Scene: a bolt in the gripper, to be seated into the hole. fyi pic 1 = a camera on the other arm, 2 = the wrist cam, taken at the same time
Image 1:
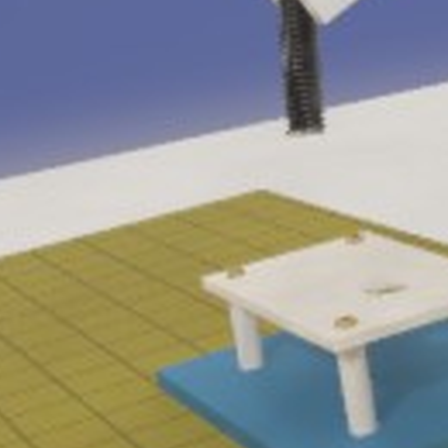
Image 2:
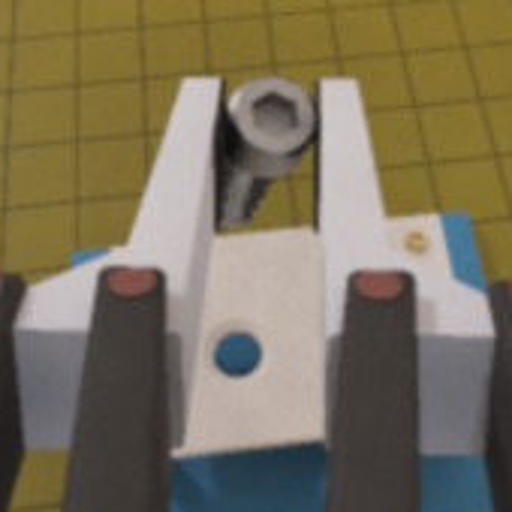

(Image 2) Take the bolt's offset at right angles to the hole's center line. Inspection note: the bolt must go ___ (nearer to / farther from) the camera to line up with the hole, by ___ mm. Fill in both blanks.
Nearer to, 11.1 mm

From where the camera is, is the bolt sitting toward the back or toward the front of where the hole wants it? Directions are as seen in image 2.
back

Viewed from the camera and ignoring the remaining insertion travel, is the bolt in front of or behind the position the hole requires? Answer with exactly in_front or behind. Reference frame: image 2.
behind

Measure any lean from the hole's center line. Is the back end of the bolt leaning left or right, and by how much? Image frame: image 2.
Right, 10.4°

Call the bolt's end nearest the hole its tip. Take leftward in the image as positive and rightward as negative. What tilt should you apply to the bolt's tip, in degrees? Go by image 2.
-10.4°

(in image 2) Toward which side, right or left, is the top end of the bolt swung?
right

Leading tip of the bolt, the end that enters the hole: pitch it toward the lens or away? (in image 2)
Toward the lens

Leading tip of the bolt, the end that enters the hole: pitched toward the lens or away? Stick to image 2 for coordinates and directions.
Away

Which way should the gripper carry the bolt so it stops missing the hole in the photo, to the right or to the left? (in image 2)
It should carry it to the left.

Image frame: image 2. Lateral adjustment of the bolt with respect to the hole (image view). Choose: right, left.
Left

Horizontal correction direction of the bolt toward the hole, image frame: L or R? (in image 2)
L
